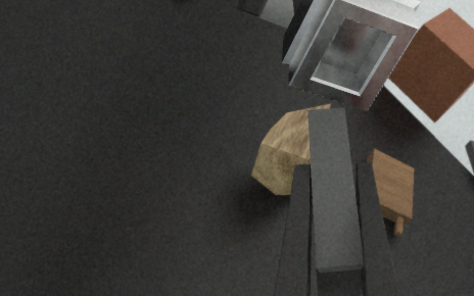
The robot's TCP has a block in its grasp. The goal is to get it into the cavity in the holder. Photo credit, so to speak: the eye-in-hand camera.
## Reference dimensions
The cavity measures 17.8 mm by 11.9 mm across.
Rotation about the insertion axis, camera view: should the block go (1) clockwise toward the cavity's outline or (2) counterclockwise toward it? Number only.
1
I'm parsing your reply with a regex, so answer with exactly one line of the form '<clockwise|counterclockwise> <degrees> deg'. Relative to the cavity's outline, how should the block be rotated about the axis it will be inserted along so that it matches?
clockwise 25.6 deg
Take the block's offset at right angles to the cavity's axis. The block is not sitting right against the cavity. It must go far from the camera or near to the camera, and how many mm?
Near to the camera, by 19.5 mm.
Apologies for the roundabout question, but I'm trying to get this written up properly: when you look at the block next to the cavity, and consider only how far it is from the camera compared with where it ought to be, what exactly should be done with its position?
Move it closer to the camera
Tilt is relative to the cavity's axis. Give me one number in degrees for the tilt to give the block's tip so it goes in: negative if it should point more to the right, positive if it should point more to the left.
-1.8°
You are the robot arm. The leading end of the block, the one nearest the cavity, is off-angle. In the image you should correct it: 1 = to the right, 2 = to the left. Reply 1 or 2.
1
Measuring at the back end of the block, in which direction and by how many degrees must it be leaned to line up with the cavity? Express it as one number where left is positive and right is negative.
+1.8°
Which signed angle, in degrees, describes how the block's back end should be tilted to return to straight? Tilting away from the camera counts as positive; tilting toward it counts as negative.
-7.1°
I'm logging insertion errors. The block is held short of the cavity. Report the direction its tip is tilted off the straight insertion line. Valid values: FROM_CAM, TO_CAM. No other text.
TO_CAM
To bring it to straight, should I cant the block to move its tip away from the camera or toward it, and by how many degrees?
Tip away from the camera, 7.1°
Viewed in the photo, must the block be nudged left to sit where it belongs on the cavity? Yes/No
No
